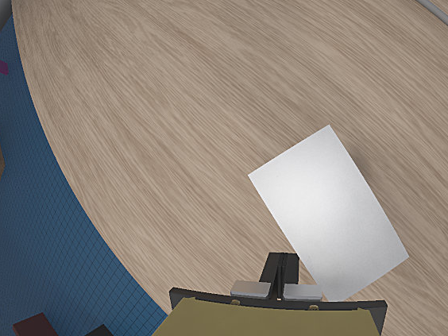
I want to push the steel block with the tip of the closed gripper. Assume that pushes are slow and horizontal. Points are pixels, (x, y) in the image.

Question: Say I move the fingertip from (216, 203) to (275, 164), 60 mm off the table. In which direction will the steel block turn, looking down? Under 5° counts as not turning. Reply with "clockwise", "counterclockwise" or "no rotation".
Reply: clockwise
